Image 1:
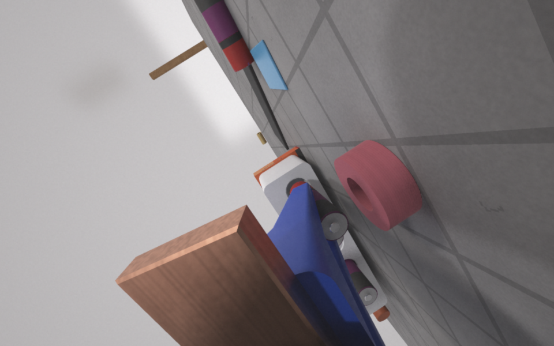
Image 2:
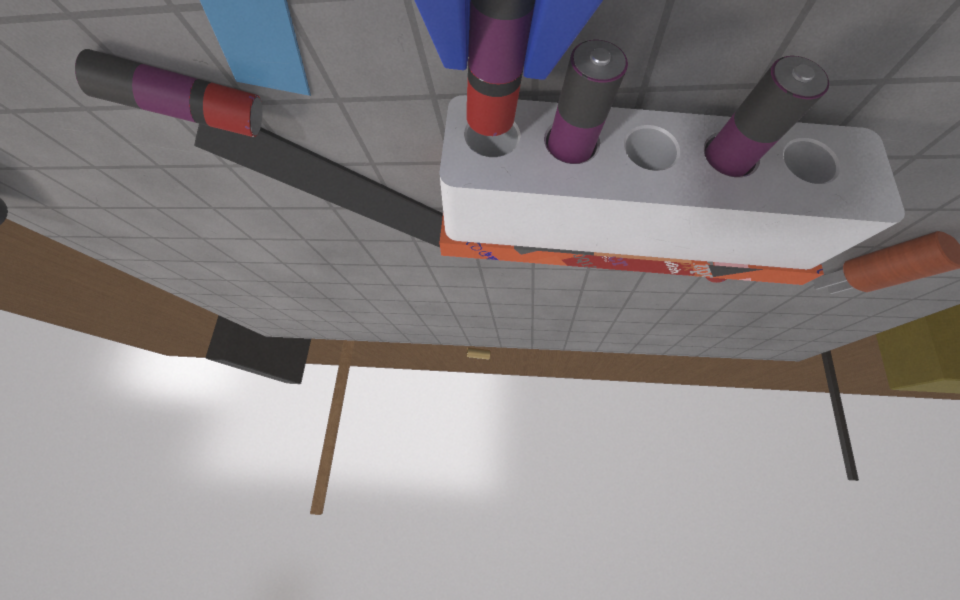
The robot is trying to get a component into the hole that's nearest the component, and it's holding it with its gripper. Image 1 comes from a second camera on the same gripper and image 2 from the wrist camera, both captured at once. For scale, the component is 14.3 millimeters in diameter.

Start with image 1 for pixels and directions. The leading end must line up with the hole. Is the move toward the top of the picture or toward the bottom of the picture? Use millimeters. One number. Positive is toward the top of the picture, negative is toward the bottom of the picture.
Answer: -0.9

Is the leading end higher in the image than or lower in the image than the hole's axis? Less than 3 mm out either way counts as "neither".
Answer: neither

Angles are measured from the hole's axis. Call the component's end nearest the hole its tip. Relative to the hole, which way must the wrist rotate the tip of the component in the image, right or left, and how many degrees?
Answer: Right, 2 degrees

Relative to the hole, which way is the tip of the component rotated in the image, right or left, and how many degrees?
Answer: Left, 2 degrees

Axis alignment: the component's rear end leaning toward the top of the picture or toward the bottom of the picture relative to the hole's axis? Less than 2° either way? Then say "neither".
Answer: neither

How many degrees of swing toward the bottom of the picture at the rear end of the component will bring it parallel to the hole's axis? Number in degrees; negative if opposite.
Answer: -1

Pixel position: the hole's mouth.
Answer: x=298, y=190

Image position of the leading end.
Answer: x=300, y=191

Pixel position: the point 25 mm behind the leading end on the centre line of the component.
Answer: x=314, y=206

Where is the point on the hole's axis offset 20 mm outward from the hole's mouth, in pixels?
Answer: x=307, y=199

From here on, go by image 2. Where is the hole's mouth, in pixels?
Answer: x=492, y=134

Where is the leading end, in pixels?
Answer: x=490, y=118

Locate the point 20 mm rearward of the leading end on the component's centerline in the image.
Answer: x=496, y=57

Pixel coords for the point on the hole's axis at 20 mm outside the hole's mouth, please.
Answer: x=496, y=80

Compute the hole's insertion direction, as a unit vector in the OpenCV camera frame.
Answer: [-0.03, 0.34, 0.94]

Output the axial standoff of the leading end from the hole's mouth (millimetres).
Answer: 6.6

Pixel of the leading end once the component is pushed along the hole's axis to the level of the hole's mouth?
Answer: x=489, y=134

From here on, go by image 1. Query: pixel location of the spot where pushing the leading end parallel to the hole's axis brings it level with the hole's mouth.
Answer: x=298, y=188
